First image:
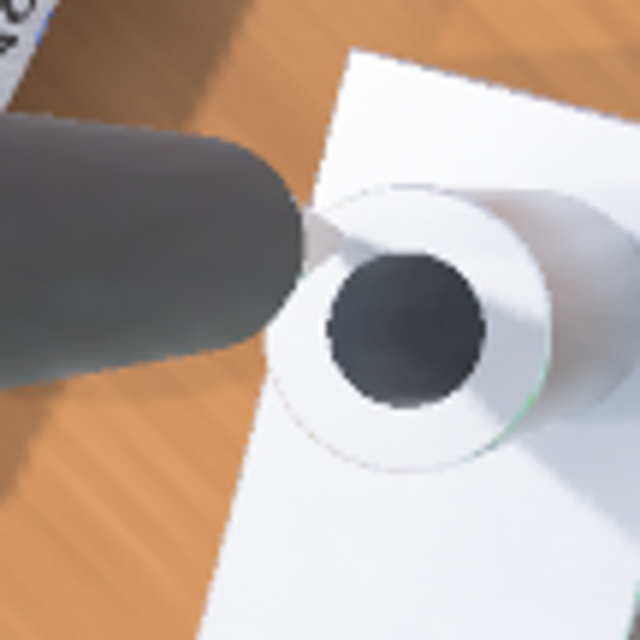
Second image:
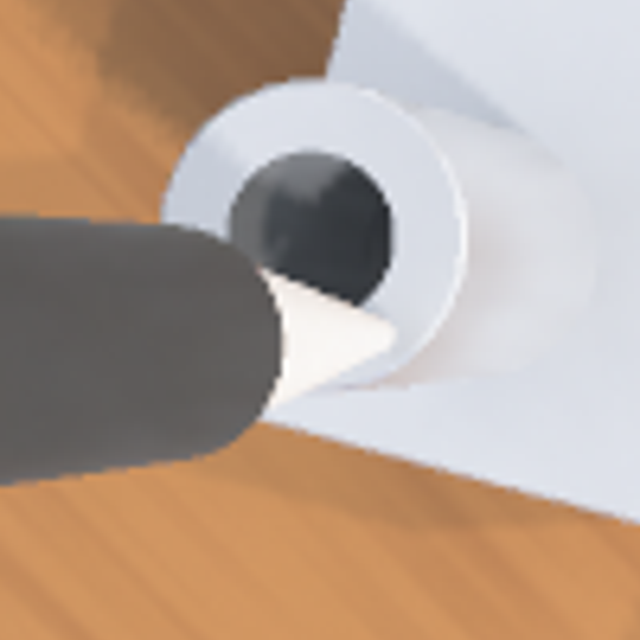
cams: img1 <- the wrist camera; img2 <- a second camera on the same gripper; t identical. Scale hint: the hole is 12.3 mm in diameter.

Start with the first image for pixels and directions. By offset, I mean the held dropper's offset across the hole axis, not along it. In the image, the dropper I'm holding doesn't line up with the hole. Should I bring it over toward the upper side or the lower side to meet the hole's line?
lower
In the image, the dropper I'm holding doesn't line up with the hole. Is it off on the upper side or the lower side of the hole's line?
upper
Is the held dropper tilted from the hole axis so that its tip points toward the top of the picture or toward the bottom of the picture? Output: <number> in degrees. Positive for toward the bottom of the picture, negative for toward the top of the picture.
0
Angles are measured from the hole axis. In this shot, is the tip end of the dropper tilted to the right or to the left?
It's tilted to the left.
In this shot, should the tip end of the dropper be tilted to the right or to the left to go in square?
It should be tilted to the right.
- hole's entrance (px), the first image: (406, 329)
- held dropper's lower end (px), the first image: (328, 239)
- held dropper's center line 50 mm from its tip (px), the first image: (139, 245)
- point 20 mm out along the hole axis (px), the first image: (336, 342)
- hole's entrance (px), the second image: (310, 236)
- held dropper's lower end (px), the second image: (378, 334)
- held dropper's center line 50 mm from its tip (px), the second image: (85, 346)
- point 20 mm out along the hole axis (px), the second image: (222, 229)
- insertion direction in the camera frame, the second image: [0.07, -0.03, 1.00]
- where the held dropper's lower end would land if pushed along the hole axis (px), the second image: (385, 334)
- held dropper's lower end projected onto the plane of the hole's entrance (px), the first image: (335, 239)
